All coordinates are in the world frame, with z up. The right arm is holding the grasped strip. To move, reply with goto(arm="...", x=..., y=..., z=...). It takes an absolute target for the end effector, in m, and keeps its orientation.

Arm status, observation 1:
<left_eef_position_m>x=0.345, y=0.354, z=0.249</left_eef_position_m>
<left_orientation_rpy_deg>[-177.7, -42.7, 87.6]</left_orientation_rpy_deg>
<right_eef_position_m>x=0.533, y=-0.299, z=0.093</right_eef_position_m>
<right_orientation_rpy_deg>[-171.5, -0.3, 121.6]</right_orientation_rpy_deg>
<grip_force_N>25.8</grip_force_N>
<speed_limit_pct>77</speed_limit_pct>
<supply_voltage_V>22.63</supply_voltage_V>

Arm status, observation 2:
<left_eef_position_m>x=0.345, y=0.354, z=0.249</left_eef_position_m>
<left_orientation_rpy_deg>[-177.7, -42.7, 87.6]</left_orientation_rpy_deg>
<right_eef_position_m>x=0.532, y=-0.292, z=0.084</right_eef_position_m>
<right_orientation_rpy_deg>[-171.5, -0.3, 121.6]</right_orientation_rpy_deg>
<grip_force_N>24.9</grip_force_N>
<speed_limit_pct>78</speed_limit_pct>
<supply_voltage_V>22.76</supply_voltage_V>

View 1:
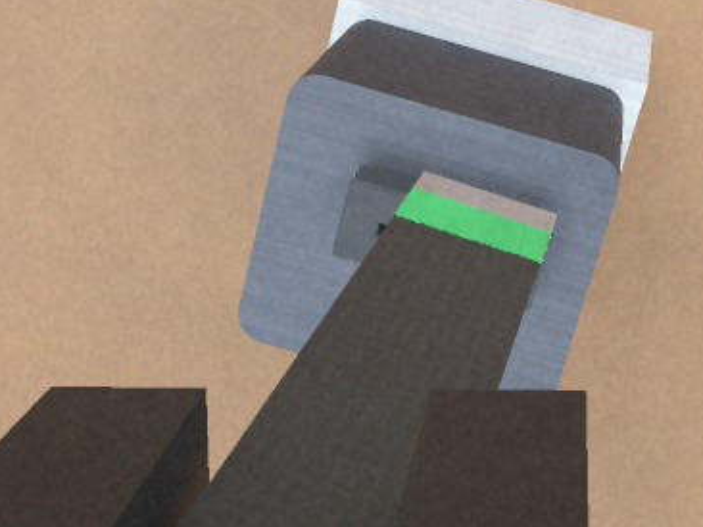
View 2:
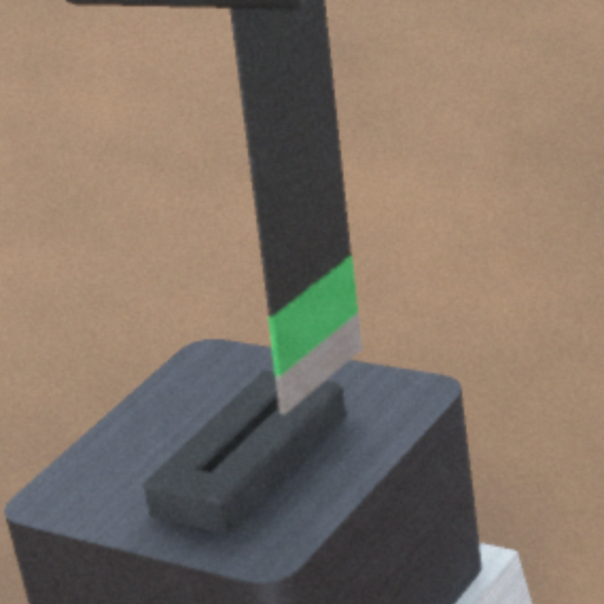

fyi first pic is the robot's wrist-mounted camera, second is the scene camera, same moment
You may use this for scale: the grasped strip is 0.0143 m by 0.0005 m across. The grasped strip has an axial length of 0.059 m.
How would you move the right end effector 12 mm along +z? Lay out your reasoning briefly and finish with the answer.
Now at x=0.532, y=-0.292, z=0.084
Move by x=0.000, y=0.000, z=0.012
x: 0.532 + 0.000 = 0.532
y: -0.292 + 0.000 = -0.292
z: 0.084 + 0.012 = 0.096
Answer: goto(arm="right", x=0.532, y=-0.292, z=0.096)
